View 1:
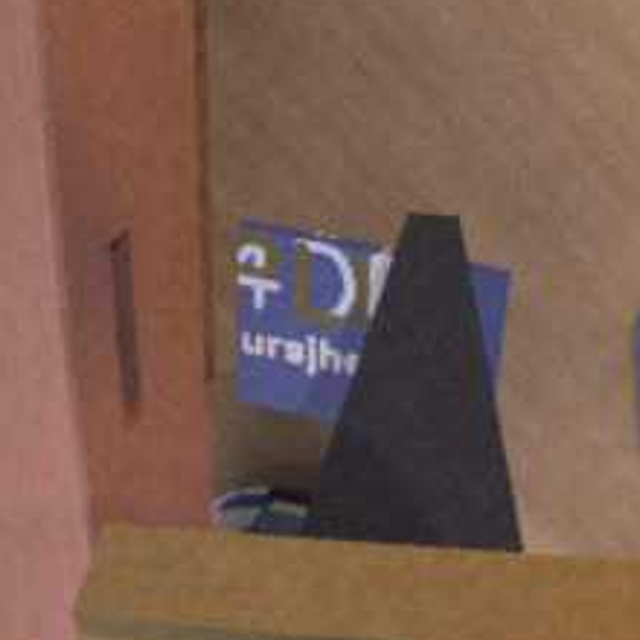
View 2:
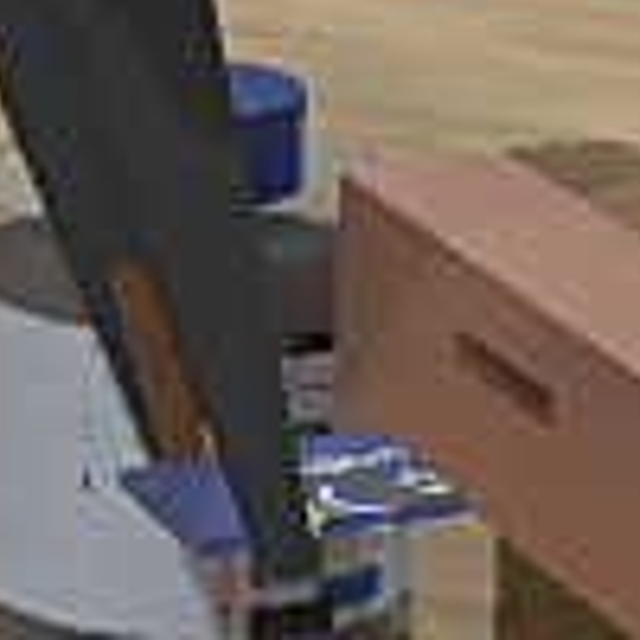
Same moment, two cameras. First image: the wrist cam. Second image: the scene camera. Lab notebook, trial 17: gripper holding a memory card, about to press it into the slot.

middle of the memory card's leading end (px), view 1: (238, 312)
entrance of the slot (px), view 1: (126, 334)
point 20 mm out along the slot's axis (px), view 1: (280, 374)
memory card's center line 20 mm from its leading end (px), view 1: (398, 345)
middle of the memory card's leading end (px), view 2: (422, 469)
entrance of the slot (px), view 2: (503, 378)
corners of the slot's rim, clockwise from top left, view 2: (454, 325), (554, 395), (553, 432), (454, 361)
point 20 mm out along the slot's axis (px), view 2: (339, 392)
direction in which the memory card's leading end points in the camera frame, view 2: [0.97, -0.10, 0.24]
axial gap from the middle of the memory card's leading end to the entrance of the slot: 10 mm
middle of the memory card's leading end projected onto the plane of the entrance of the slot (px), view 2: (502, 461)
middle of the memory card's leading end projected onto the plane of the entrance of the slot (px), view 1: (167, 295)
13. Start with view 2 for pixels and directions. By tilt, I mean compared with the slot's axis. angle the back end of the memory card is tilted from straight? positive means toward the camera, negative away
-2.3°
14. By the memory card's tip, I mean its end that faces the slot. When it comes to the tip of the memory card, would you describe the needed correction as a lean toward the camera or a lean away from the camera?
Away
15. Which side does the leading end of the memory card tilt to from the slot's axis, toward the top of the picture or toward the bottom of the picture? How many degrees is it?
3.9 deg up
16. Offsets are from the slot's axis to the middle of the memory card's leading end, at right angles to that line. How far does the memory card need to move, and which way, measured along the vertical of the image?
9 mm toward the top
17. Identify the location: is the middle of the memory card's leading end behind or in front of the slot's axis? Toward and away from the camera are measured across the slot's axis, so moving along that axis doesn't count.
behind
